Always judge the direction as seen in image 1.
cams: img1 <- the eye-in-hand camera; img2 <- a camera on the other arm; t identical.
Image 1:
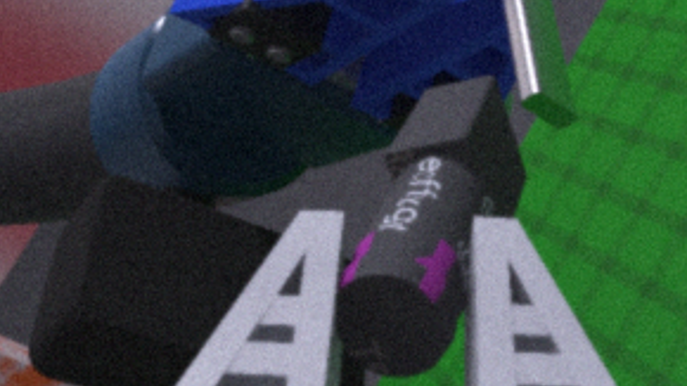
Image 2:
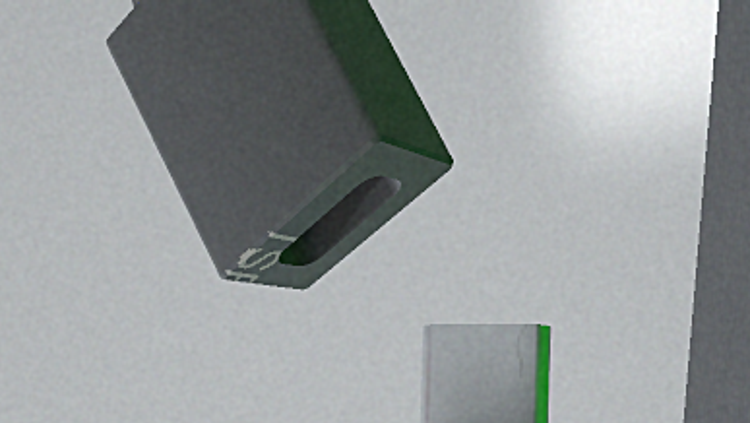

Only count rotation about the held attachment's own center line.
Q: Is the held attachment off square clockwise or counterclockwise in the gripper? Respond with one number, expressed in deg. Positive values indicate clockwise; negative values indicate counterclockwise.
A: -21
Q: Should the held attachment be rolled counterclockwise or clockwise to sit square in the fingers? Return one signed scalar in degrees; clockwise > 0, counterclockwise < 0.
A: 21
